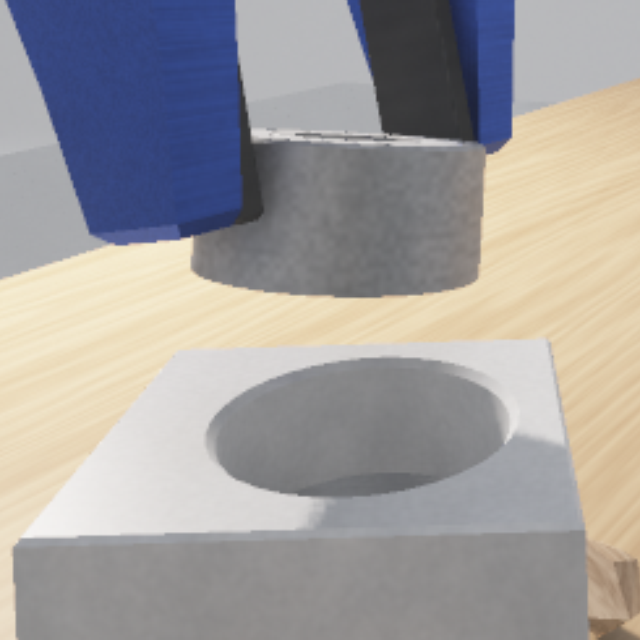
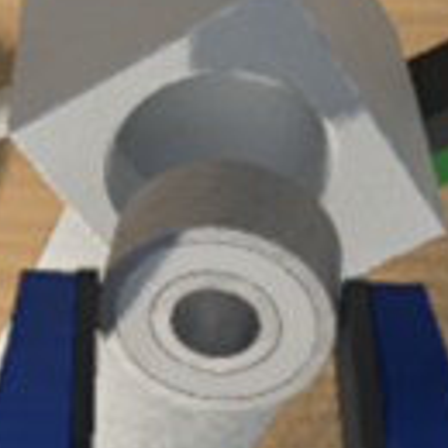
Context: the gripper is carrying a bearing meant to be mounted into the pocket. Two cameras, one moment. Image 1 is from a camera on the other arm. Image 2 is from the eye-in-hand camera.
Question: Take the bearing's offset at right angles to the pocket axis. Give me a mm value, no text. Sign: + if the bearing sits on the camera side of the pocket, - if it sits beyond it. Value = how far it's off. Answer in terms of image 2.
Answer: -2
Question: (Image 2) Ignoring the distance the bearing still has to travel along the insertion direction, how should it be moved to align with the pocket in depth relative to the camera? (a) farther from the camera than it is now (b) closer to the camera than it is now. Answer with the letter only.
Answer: b
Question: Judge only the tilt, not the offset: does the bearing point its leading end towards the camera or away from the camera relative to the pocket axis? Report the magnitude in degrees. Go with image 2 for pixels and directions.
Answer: 1.2° away
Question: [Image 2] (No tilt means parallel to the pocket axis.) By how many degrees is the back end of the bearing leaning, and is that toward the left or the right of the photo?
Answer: 8.4°, toward the left.
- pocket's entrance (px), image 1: (365,416)
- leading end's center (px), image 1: (337,268)
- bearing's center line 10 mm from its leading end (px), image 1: (346,143)
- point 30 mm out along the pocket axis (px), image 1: (351,42)
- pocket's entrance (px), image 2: (221,170)
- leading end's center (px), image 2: (226,256)
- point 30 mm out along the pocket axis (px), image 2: (235,362)
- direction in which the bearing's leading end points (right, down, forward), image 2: [0.16, -0.62, 0.77]
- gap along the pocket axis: 12 mm
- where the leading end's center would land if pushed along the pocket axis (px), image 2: (221,187)
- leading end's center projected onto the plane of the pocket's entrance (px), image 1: (342,410)
